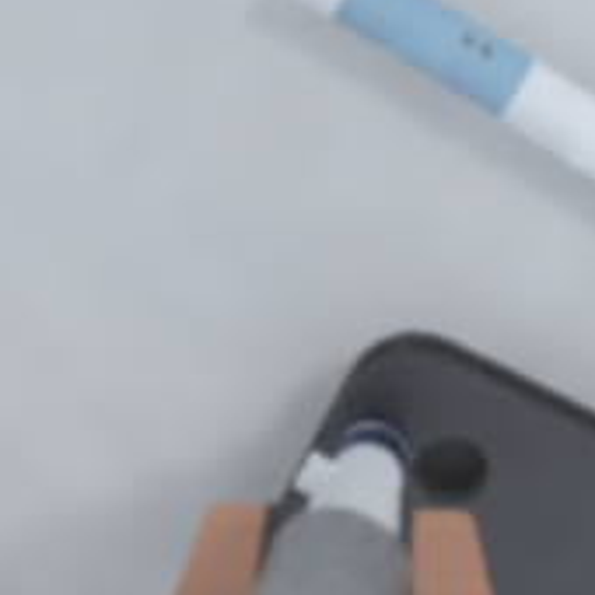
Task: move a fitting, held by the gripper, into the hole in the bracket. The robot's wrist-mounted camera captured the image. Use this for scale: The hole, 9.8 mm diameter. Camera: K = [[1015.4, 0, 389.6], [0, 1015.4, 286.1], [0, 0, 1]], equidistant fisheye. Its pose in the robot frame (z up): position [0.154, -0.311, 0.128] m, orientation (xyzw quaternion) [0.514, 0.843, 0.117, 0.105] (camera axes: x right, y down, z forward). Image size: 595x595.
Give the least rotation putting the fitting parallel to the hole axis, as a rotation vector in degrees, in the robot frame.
[-3, -1, 0]

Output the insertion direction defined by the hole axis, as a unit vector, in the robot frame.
[0.00, 0.00, -1.00]

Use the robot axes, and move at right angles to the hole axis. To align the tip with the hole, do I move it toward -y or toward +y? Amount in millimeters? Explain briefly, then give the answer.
Move to the right ≈ 9.8 mm, along [-0.40, 0.92, 0.00]
Move away from the viewer ≈ 5.3 mm, along [0.92, 0.40, 0.00]
y: 9.8 × 0.92 + 5.3 × 0.4 = 11.1 mm
Final answer: +y, 11.1 mm

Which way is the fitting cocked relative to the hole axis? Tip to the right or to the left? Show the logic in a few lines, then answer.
Tip at (377, 440)
30 mm back along its center line: (338, 569)
If it were straight, that would be at (356, 571)
The difference has a component of 18.6 px to the left
At about 9.94 px/mm, that's 18.6 / 9.94 = 1.9 mm
Its tail end leans asin(1.9 / 30) = 4° that way, so its tip points to the right
Final answer: Right

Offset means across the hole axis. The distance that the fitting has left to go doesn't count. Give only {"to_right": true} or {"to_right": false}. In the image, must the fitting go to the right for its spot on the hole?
{"to_right": true}

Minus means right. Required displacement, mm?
-9.8 mm

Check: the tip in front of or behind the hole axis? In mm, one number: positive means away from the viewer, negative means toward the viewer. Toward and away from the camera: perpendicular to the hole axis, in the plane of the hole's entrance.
-5.3

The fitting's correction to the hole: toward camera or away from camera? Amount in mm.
Away from camera, 5.3 mm.

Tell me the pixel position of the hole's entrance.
(450, 471)

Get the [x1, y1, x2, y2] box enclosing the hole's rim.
[413, 438, 487, 503]

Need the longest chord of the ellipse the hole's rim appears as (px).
74 px

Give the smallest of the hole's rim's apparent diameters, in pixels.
65 px

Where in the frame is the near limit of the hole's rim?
(453, 438)

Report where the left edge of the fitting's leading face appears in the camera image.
(345, 437)

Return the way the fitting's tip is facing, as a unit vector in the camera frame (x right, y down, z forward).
[0.12, -0.30, 0.95]

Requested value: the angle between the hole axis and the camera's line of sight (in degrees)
28°

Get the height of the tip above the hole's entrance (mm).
2.8 mm

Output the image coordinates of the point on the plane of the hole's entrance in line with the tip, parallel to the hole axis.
(378, 430)

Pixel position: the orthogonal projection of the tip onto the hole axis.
(450, 482)
